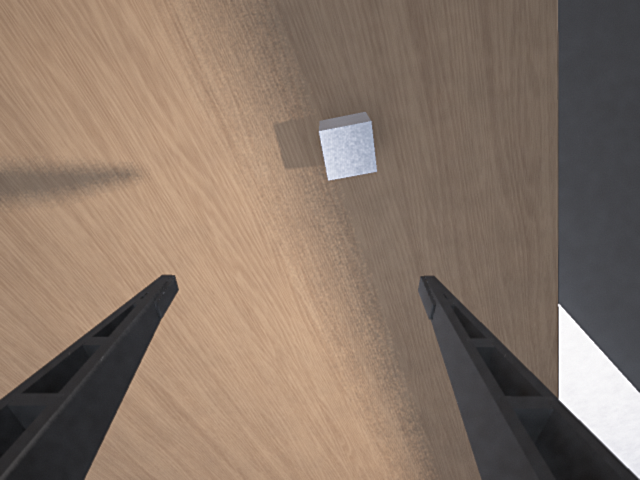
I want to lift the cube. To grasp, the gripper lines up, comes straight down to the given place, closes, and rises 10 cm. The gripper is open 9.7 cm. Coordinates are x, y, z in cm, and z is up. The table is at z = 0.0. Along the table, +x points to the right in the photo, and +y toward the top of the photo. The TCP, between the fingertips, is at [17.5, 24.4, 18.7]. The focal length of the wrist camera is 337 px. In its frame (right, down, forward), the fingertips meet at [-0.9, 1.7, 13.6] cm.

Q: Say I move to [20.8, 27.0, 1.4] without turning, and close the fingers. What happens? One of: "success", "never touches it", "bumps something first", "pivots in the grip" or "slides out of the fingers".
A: success

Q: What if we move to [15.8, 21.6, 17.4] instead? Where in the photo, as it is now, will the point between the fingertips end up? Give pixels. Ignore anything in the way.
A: [265, 311]

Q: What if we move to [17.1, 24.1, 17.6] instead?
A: [289, 273]
